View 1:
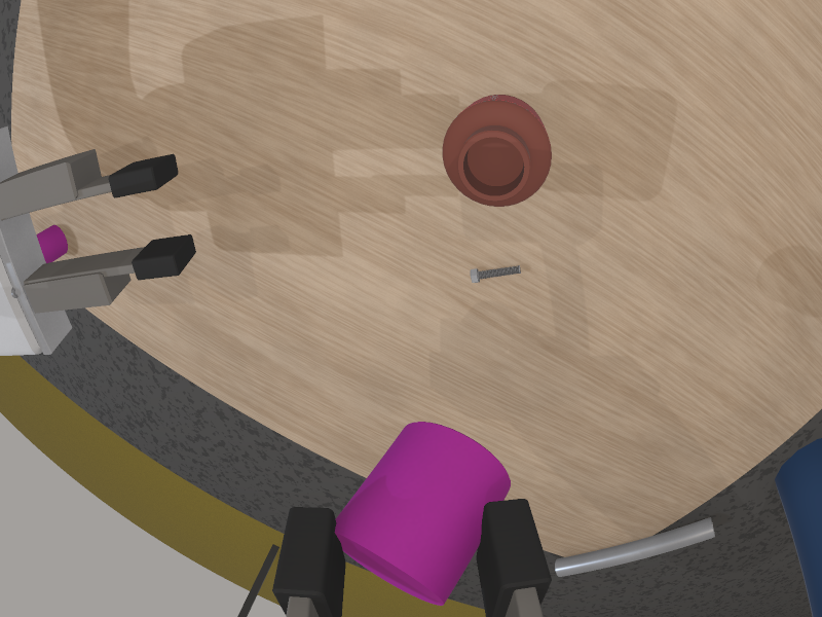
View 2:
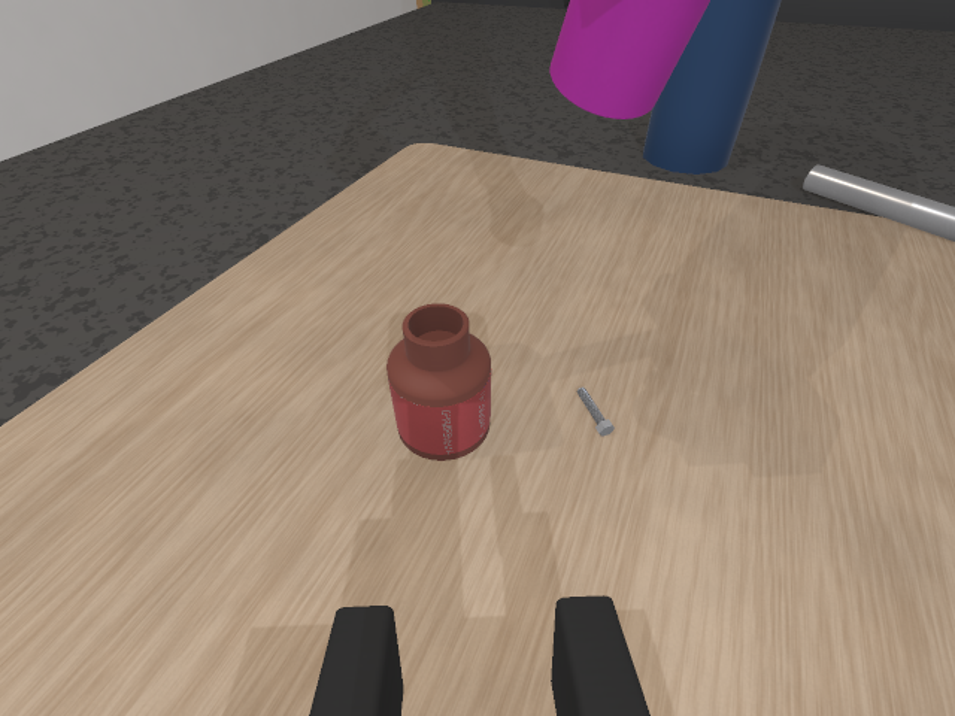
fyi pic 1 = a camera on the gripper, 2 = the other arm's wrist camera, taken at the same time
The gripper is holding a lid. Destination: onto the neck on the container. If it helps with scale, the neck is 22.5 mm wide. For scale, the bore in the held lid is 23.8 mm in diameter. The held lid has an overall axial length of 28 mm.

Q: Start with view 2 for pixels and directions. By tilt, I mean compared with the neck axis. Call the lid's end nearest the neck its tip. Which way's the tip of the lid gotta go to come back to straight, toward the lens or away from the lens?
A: Toward
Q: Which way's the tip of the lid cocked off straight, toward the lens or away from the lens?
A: Away
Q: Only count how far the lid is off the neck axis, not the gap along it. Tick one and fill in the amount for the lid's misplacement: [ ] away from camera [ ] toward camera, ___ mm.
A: Away from camera, 4.4 mm
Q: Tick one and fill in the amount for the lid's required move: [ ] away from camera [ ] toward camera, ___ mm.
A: Toward camera, 4.4 mm
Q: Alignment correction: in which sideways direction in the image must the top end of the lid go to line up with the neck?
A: Left
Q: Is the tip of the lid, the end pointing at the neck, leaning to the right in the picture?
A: No
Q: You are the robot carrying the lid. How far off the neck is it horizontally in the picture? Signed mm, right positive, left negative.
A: +44.1 mm
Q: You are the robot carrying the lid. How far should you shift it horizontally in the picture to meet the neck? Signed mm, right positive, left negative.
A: -44.1 mm
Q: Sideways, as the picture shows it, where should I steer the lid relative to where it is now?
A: Further left
